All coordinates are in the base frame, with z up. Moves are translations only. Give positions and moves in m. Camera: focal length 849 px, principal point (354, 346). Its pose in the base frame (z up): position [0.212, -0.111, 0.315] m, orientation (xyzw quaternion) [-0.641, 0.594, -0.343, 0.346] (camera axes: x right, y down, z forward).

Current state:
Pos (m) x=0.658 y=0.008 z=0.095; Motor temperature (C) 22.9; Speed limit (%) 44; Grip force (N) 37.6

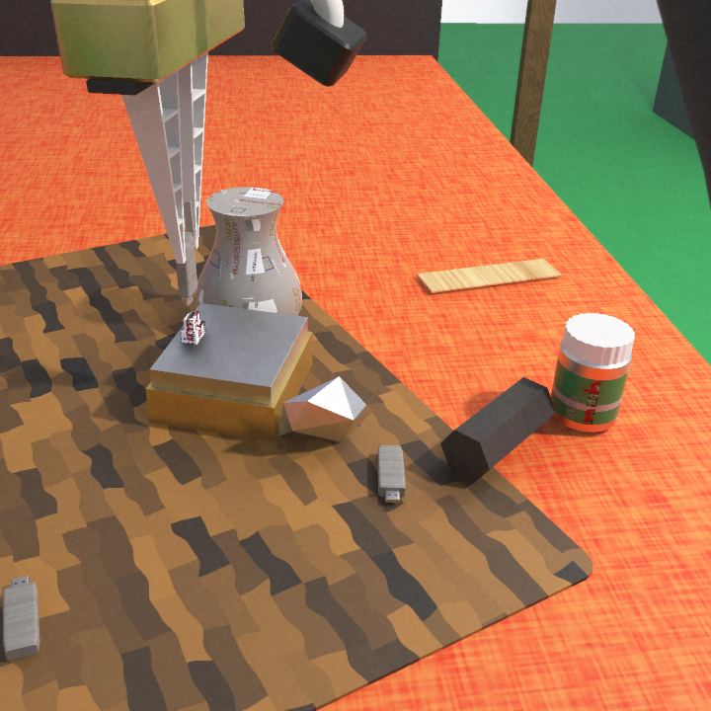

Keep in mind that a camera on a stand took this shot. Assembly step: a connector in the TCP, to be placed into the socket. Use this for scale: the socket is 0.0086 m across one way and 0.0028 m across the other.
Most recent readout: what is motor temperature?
22.9 C
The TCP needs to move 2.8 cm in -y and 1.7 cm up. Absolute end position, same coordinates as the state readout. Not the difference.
x=0.658 y=-0.020 z=0.112
